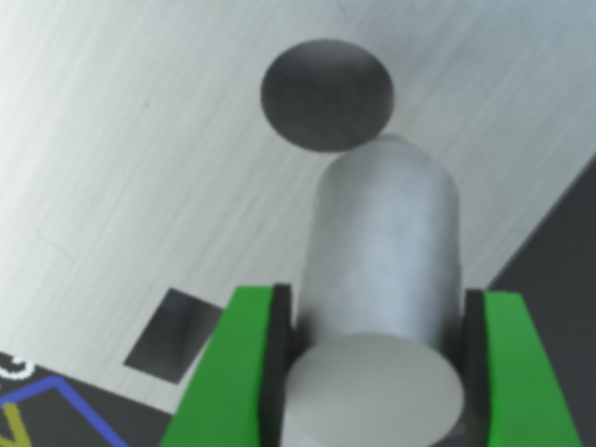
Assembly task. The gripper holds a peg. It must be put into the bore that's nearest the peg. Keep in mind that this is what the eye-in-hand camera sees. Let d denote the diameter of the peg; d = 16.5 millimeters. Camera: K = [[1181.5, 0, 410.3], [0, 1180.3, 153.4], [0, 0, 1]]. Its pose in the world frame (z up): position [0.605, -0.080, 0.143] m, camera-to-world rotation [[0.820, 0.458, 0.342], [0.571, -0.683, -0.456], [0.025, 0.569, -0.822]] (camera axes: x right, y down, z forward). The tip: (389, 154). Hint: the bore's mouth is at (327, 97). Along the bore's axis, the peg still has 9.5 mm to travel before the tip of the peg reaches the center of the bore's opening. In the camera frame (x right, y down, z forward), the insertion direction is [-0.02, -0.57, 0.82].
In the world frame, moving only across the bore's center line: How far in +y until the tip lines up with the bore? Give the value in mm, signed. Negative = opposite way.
-2.7

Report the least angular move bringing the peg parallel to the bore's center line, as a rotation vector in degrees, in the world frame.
[-2, 2, 0]

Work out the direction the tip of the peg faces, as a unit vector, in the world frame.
[0.04, 0.03, -1.00]

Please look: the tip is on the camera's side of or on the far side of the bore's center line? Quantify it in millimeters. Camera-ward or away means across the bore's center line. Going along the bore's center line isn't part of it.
1.8 mm to the far side

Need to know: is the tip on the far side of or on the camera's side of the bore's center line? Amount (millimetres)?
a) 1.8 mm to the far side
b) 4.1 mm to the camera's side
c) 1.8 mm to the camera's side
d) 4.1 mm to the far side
a
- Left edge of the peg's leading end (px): (365, 152)
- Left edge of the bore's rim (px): (260, 96)
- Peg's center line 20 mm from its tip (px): (382, 261)
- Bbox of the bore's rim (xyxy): [260, 39, 394, 152]
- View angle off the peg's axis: 34.8°
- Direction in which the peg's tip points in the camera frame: [0.02, -0.57, 0.82]
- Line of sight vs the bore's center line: 32.1°
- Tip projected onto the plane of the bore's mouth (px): (389, 111)
